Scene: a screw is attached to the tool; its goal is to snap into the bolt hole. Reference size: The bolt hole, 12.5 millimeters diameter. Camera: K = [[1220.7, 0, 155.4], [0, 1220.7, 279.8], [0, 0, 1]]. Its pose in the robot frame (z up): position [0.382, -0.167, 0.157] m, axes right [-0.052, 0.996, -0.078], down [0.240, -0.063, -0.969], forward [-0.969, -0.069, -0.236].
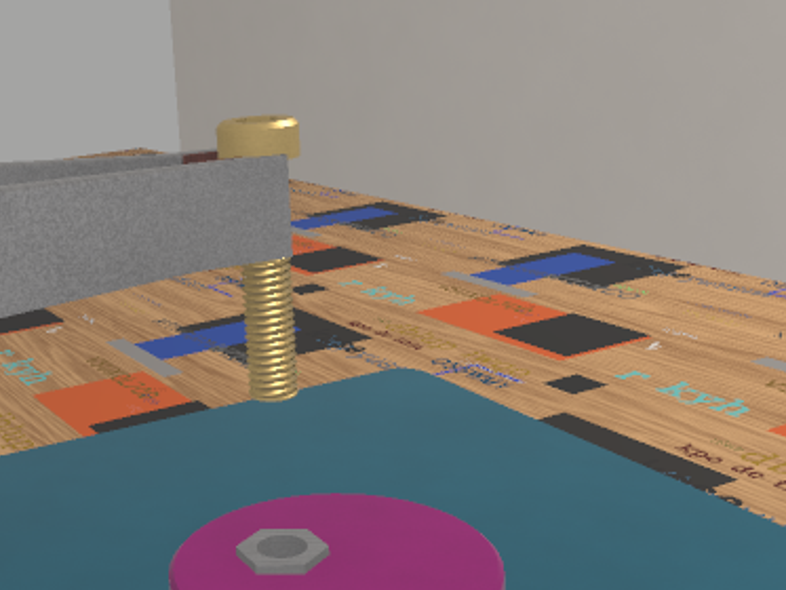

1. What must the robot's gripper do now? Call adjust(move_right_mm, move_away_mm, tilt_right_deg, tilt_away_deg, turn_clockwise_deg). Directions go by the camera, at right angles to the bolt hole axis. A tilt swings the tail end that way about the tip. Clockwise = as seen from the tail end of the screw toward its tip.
adjust(-0.1, 0.0, 0, 0, 0)

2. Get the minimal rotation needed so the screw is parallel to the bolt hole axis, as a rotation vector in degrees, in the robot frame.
[0, 0, 0]
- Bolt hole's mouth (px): [282, 546]
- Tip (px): [273, 394]
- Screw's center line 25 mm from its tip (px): [267, 292]
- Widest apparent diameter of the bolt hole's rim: 51 px
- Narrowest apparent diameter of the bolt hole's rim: 23 px
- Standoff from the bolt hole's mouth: 39.3 mm
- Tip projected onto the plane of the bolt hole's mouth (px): [282, 546]
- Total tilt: 0.2°
